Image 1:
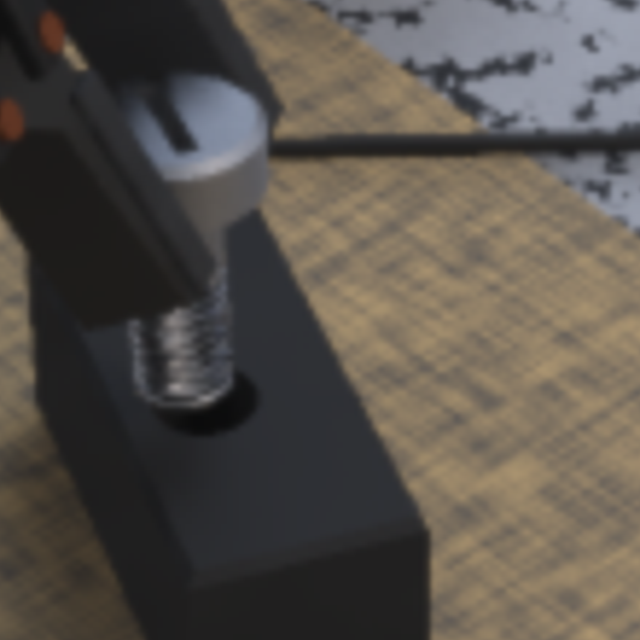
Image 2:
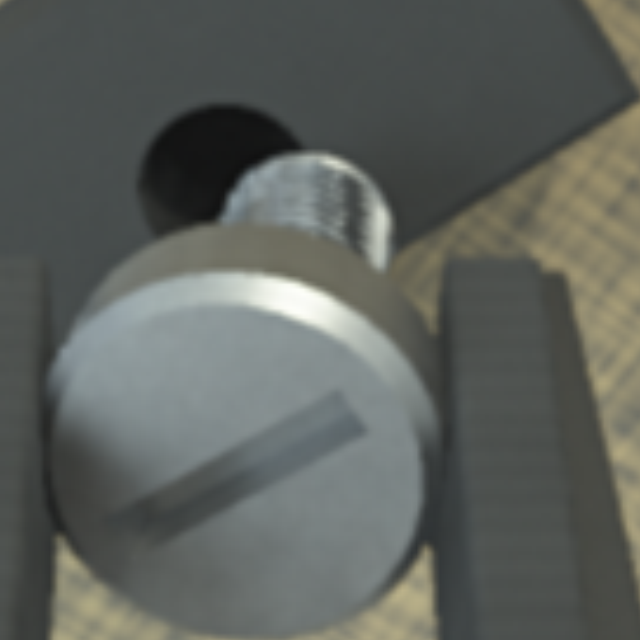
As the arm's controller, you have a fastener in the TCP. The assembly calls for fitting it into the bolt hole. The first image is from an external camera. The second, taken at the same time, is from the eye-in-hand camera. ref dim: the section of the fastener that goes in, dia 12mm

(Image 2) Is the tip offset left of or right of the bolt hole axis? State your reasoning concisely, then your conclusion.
Tip at (310, 230), bolt hole at (225, 188)
Gap along the axis ≈ 8.1 mm
Pushed straight in, it lands at (310, 195)
Its miss has a component of 85.1 px right
Scale that way ≈ 13.59 px/mm
Offset = 85.1 / 13.59 = 6.3 mm
Final answer: right
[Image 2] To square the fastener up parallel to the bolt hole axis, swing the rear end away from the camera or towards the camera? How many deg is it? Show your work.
If it were straight, the fastener would be seen about 19° from end-on
It's seen about 22° from end-on
Its rear end leans 22 - 19 = 3° away from the camera, so its tip points towards the camera
Final answer: 3° towards
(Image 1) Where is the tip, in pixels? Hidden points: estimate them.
(183, 382)
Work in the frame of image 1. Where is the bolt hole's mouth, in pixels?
(204, 399)
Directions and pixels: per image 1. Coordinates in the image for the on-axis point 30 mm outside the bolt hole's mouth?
(195, 208)
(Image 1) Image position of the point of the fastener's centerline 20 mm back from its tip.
(175, 242)
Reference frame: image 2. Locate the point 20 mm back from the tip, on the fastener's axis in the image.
(274, 347)
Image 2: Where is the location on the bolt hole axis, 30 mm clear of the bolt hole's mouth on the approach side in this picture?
(207, 338)
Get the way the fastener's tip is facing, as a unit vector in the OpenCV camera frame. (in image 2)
[0.16, -0.42, 0.90]
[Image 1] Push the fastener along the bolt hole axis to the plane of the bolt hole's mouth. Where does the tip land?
(186, 432)
